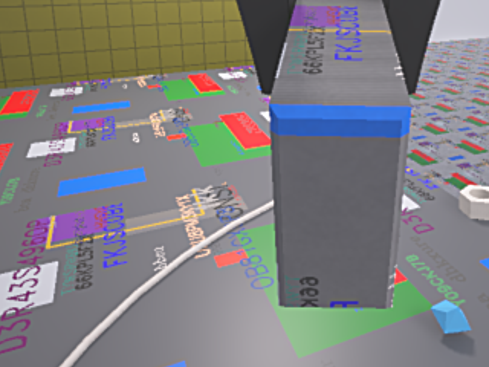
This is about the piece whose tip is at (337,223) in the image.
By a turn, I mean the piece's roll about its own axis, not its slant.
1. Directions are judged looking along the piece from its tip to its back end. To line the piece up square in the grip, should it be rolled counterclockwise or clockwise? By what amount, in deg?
Counterclockwise, 1°
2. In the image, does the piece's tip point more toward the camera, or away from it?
Toward
